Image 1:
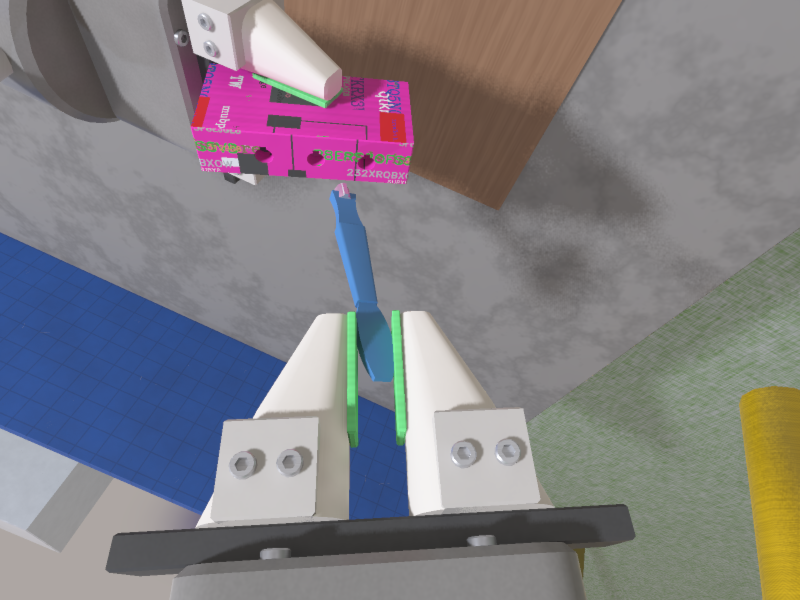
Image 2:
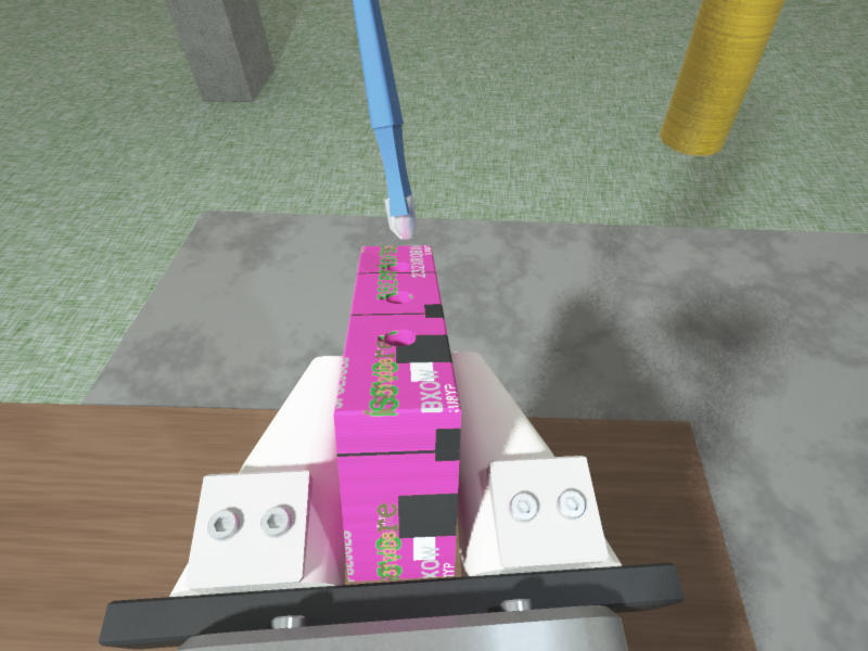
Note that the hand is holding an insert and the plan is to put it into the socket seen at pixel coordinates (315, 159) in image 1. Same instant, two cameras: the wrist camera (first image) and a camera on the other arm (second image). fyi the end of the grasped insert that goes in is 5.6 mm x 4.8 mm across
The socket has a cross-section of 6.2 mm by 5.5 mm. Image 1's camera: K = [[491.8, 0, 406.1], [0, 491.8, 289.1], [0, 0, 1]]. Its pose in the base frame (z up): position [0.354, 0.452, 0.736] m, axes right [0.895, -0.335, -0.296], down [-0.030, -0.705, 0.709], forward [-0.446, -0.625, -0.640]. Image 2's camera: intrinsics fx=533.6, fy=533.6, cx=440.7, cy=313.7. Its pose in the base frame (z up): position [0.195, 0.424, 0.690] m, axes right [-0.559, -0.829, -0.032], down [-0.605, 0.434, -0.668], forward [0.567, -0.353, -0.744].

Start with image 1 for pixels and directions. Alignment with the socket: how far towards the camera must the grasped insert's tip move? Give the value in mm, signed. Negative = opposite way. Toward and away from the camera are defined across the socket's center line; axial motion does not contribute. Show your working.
Image 1: leading end at [340, 186], socket at [315, 159]
Image 2: leading end at [408, 238], socket at [398, 297]
Let g be the gap along the axis, d the offset away from image 1's camera, and s the offset to the right in image 1
s ≈ 8.0 mm
In image 1 it looks 7.3 mm out along the axis: 0.66 g + 0.75 d - 0.03 s = 7.3
In image 2 it looks 11.8 mm out along the axis: 0.91 g - 0.01 d + 0.42 s = 11.8
Solving: g = 9.3 mm, d = 1.9 mm
Answer: 1.9
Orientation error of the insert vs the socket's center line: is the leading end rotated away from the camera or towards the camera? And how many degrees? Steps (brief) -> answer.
Leading end at [340, 186]
50 mm back along its center line: [366, 304]
If it were straight, that would be at [336, 325]
The difference has a component of 17.6 px towards the camera
At about 2.12 px/mm, that's 17.6 / 2.12 = 8.3 mm
Its tail end leans asin(8.3 / 50) = 10° that way, so its leading end points away from the camera
Answer: away, 10°
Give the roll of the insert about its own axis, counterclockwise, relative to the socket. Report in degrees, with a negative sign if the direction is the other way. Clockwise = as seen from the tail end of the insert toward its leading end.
-14
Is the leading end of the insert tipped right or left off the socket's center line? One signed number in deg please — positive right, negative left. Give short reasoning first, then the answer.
Leading end at [340, 186]
50 mm back along its center line: [366, 304]
If it were straight, that would be at [336, 325]
The difference has a component of 27.6 px right
At about 4.02 px/mm, that's 27.6 / 4.02 = 6.9 mm
Its tail end leans asin(6.9 / 50) = 8° that way, so its leading end points left
Answer: -8
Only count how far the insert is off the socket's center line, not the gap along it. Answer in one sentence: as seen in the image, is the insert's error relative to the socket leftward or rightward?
Its error is rightward.
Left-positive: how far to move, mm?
8.0 mm
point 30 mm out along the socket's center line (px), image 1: [310, 231]
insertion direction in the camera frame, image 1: [-0.06, -0.82, 0.57]
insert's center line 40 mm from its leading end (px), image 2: [368, 14]
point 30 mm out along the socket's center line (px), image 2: [395, 135]
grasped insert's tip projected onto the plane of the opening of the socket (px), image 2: [408, 281]
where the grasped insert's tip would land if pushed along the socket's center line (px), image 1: [341, 166]
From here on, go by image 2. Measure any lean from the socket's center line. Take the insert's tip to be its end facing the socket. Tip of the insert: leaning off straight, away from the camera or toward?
Toward
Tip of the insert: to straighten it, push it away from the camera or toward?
Away
